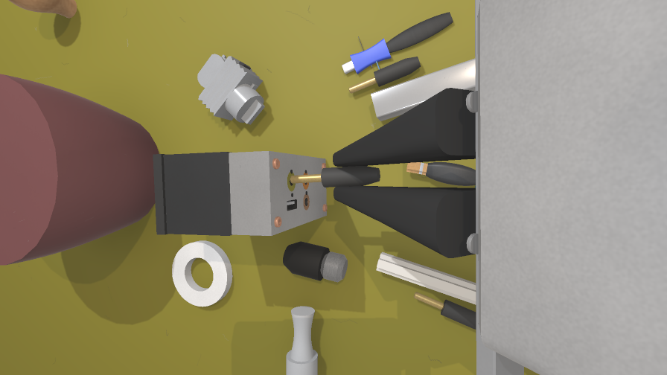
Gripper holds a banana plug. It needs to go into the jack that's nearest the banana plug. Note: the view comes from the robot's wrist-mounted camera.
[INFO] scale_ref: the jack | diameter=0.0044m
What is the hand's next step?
Swing the banana plug's tail end 2° further from the camera, pivoting on its tip. Move the banana plug 1.0 mm toward the bottom of the picture and 0.8 mm further from the camera. Then push it straight in.
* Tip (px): [291, 179]
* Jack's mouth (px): [291, 181]
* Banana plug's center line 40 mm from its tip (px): [368, 175]
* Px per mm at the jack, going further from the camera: 0.8
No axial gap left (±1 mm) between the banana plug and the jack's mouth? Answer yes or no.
Yes
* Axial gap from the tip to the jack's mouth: 0.2 mm
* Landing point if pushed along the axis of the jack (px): [290, 179]
